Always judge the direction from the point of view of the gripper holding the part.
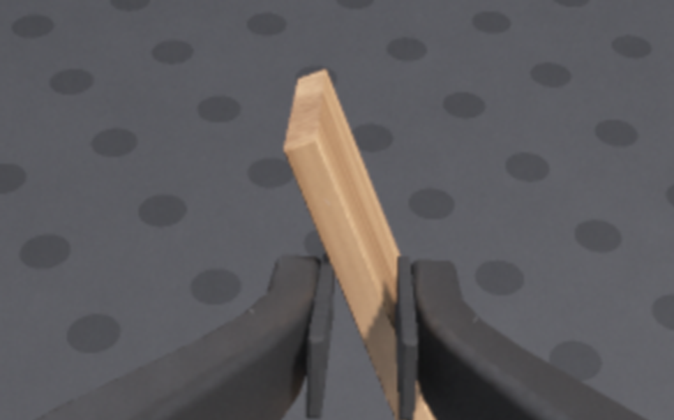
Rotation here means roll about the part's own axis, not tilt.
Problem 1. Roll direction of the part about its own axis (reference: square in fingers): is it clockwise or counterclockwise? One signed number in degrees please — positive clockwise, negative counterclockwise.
-23.0
